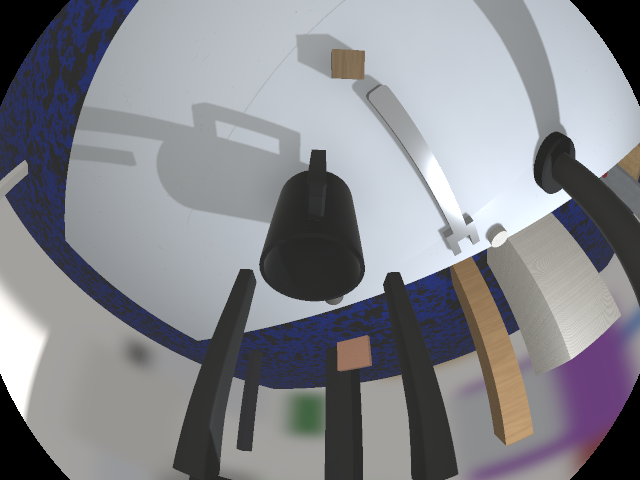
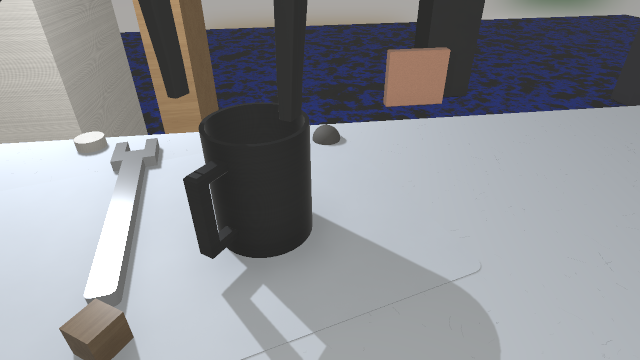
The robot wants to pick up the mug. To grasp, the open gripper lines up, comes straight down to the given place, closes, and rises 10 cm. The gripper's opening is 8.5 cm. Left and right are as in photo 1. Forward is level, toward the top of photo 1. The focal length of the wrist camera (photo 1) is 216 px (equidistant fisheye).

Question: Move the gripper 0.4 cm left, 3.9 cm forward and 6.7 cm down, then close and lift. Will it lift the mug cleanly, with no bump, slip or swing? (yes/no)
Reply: yes

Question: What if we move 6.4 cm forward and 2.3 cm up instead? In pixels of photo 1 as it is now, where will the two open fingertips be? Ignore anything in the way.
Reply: [208, 218] and [430, 223]

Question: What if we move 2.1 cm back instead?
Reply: [261, 294] and [378, 296]

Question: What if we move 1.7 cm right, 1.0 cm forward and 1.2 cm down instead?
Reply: [280, 253] and [408, 255]

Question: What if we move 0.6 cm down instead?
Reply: [256, 269] and [383, 272]
